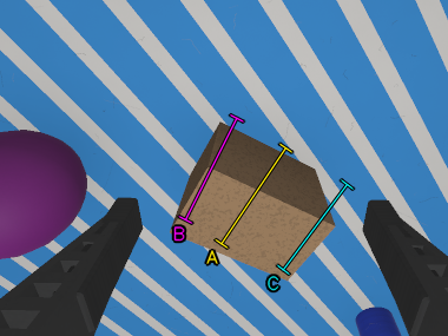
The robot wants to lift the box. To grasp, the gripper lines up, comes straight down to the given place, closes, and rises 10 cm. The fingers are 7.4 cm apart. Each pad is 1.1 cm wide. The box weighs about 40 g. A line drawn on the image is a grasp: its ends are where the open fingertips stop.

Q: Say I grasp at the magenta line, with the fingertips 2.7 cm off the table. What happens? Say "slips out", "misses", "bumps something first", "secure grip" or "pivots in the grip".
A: secure grip
